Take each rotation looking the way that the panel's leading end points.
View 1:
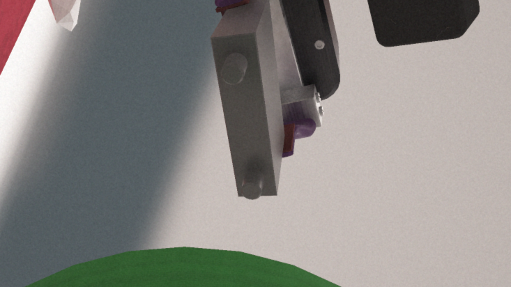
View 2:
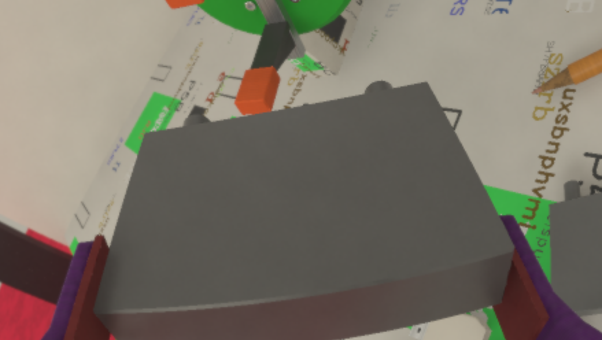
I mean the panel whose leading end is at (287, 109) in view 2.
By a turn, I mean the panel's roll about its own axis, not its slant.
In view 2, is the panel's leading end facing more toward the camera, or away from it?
Away

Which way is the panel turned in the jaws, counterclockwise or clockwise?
Counterclockwise
